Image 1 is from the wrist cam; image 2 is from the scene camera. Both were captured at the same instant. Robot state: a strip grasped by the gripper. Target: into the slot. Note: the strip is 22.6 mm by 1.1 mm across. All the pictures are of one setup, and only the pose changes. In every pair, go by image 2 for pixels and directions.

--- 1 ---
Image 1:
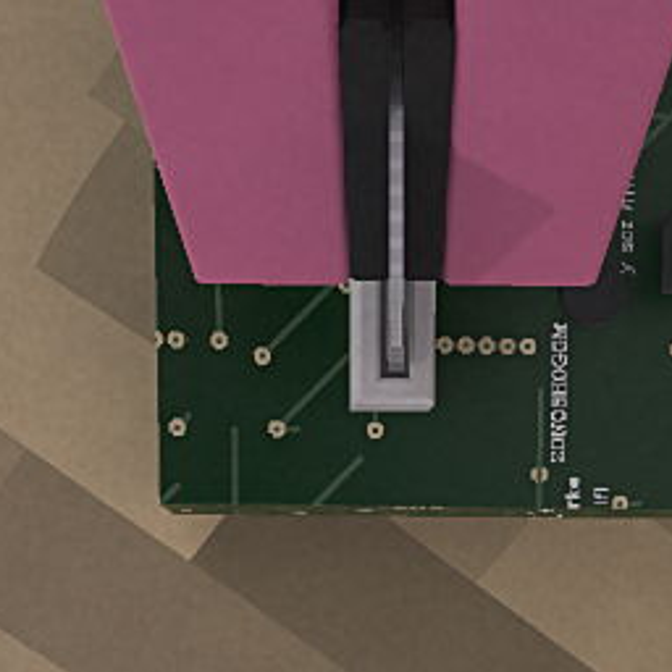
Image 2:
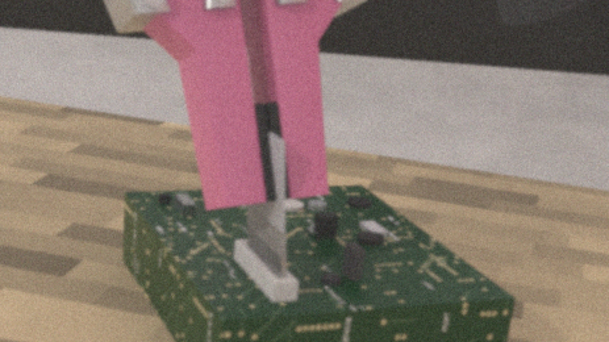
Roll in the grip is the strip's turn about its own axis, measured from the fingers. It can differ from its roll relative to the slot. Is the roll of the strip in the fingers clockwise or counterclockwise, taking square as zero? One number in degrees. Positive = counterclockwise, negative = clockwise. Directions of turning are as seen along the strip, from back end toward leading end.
0
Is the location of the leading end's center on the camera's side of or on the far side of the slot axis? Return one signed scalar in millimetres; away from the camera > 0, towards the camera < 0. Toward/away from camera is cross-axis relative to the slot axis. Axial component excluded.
0
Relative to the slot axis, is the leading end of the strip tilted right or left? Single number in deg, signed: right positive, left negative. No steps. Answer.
+5
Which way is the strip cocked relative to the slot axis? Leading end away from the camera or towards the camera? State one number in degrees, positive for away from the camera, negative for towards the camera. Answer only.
+1
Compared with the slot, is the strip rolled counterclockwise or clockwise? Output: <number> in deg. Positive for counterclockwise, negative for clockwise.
0
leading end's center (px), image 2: (266, 257)

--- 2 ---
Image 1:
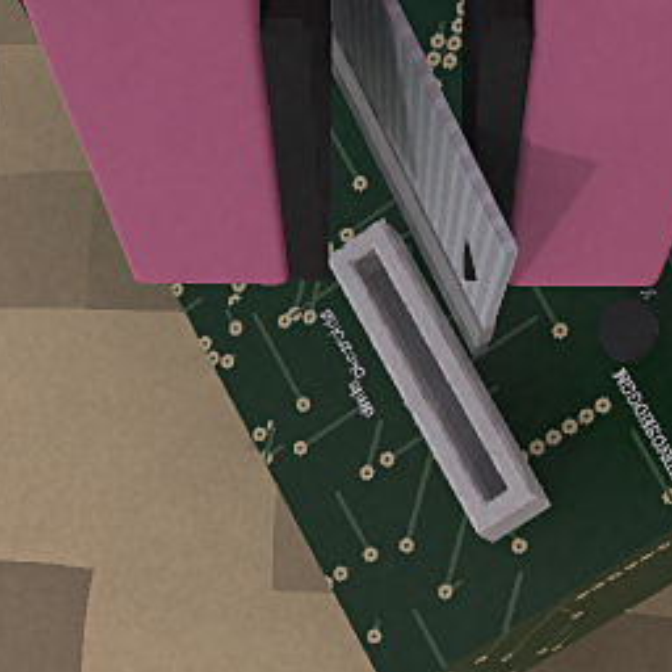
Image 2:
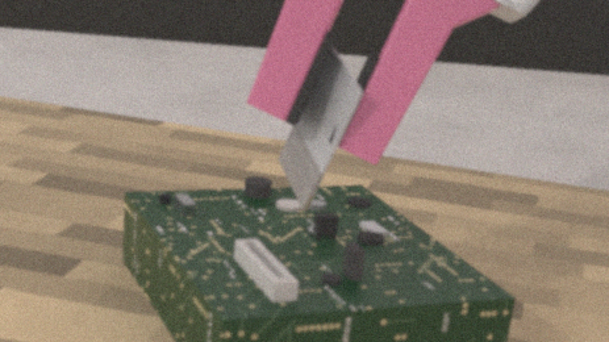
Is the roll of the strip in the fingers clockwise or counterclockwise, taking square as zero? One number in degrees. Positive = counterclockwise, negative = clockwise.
+27
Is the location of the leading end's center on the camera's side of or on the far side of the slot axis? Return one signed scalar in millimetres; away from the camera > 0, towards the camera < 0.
+7
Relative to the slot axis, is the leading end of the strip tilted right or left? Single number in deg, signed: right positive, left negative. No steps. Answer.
-18
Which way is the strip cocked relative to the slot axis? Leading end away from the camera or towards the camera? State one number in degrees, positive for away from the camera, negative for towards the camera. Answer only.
+9
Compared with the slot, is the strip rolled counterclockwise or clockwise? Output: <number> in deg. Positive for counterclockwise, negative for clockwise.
-3
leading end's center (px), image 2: (292, 184)

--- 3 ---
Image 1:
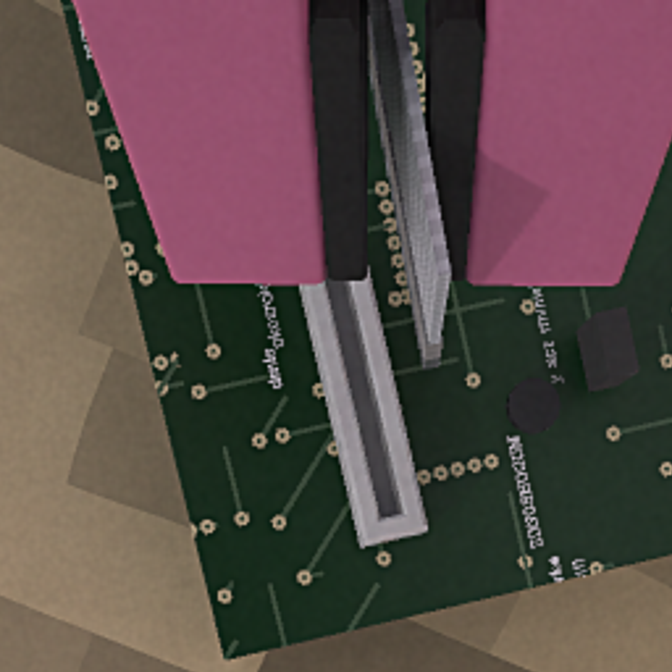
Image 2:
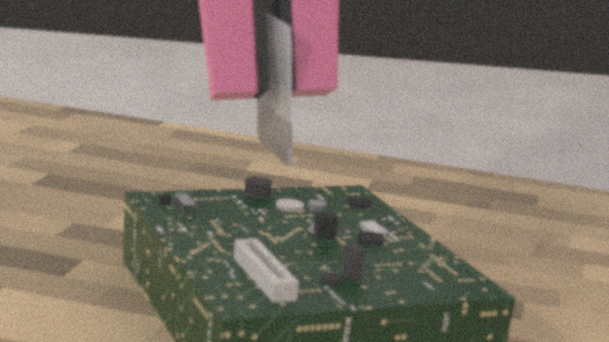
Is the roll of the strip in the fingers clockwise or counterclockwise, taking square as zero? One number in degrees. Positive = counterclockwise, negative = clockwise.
+11
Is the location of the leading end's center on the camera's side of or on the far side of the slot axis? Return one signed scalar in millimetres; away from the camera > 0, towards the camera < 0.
+8
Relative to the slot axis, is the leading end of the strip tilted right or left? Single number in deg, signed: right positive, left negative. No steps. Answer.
+6
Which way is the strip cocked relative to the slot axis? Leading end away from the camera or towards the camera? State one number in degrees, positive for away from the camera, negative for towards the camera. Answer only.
+2
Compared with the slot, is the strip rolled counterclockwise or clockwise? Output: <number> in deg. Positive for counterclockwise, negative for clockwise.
-3
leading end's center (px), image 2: (274, 152)

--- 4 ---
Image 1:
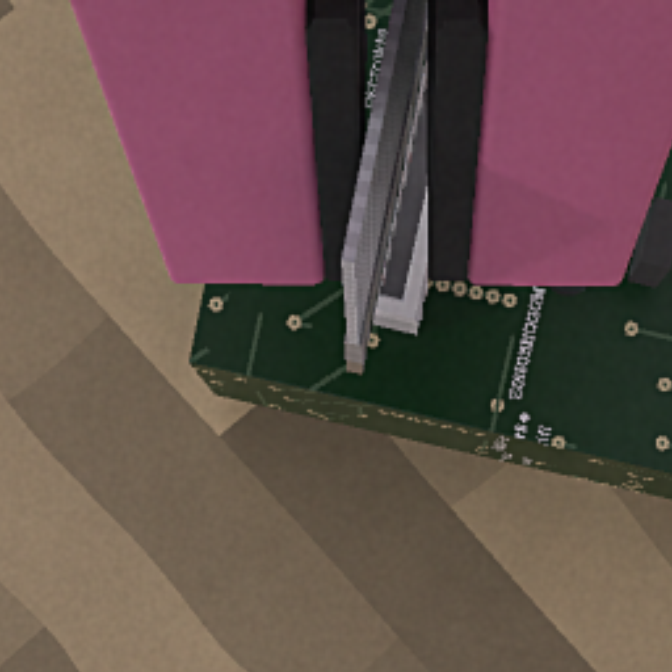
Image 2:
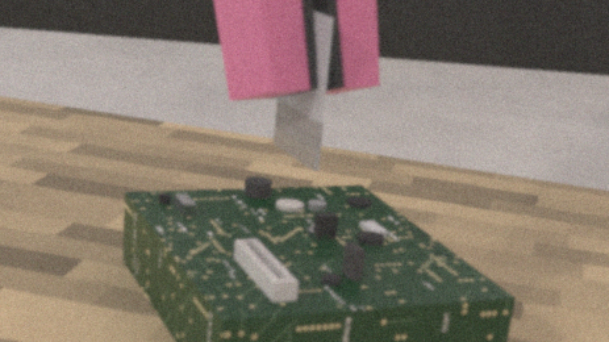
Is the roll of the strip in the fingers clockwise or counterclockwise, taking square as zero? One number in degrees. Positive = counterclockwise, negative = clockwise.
-12
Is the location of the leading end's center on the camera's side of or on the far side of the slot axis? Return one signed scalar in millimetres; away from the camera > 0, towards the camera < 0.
-11
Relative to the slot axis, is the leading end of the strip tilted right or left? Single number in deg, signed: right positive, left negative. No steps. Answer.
0
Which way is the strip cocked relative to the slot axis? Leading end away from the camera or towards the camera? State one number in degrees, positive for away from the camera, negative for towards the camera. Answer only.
-2
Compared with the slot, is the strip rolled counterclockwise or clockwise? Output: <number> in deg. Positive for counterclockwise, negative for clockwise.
+1
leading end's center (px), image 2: (295, 156)

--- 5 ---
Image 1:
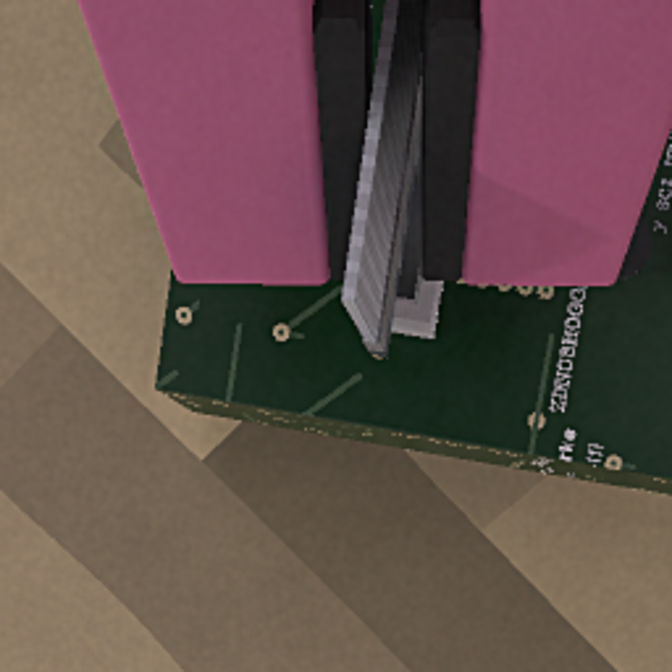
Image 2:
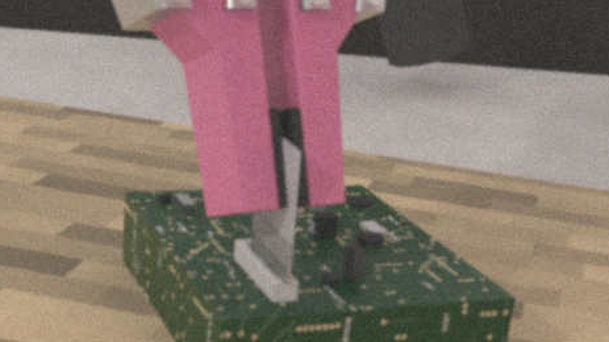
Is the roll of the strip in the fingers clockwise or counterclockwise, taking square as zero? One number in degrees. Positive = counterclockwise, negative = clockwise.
-9
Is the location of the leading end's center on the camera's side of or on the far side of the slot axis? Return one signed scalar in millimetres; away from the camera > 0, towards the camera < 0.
-5
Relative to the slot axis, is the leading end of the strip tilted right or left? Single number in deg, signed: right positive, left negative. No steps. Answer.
+1
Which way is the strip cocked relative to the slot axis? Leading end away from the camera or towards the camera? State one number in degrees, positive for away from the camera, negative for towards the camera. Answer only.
+2
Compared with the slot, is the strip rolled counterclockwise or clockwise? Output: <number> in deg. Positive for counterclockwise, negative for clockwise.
0
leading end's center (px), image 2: (270, 264)

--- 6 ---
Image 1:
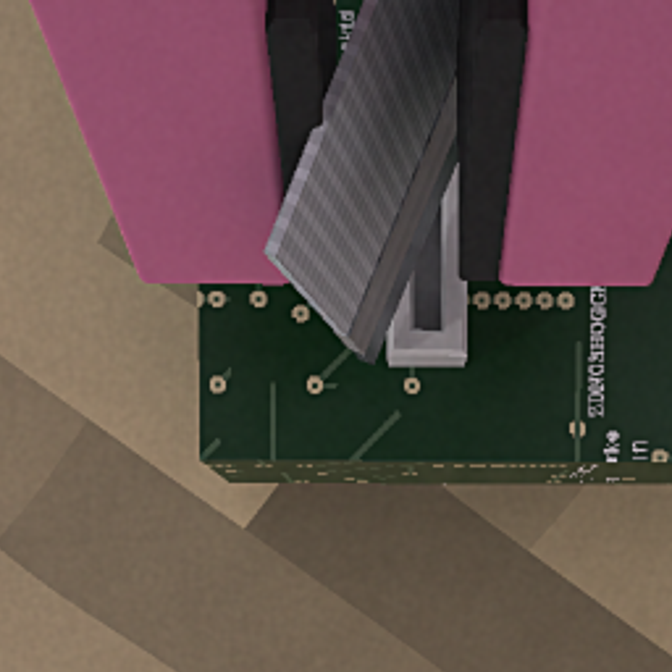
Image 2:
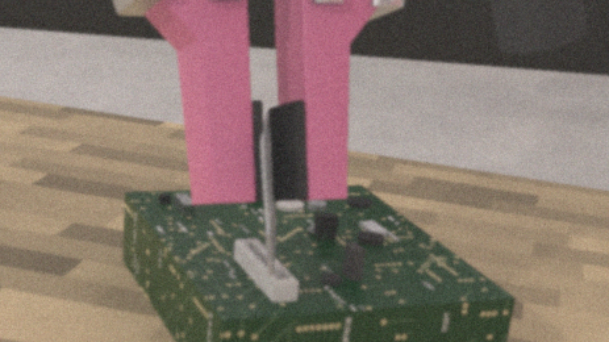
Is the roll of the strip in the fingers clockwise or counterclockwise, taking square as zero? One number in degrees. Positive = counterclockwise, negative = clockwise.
-23
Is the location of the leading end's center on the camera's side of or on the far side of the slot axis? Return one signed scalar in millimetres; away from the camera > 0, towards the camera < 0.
-4
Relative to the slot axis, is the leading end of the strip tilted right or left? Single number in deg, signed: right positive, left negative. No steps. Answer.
+8
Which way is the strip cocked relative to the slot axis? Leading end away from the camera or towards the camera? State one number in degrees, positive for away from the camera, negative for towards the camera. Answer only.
+2
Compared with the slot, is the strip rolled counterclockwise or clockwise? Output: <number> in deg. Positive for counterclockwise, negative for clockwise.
-23
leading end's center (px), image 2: (272, 256)
